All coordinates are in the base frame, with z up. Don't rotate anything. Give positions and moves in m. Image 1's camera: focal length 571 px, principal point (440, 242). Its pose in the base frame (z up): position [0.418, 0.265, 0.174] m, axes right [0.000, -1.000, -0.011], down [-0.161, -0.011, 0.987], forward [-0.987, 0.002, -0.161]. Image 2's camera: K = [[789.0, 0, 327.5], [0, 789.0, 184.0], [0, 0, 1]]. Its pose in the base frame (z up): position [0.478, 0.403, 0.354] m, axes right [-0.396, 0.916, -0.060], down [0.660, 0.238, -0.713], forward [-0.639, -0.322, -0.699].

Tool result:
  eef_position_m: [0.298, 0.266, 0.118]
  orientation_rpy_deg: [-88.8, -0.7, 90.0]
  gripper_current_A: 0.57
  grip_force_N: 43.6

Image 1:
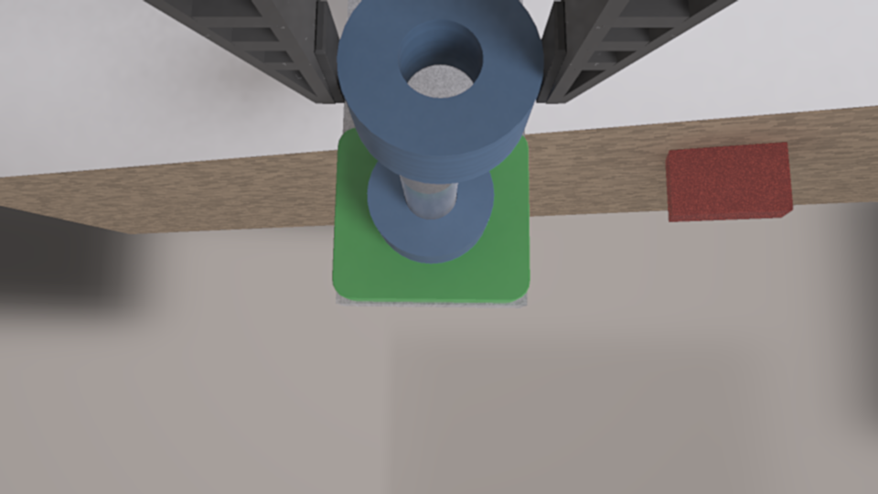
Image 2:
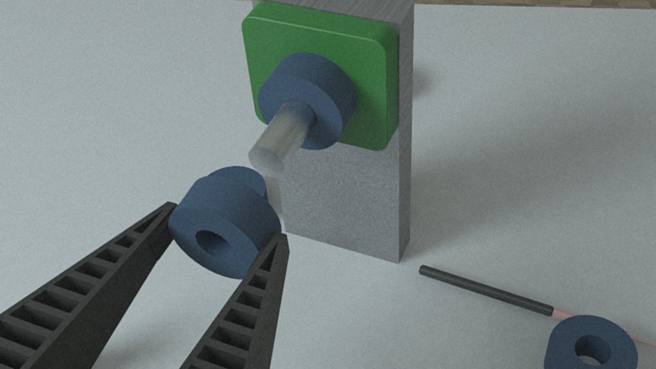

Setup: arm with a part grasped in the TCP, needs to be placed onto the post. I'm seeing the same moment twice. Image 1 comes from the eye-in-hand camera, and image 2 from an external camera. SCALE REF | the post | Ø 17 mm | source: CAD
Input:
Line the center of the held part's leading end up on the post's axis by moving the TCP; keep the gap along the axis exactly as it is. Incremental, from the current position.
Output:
[0.000, 0.003, 0.009]
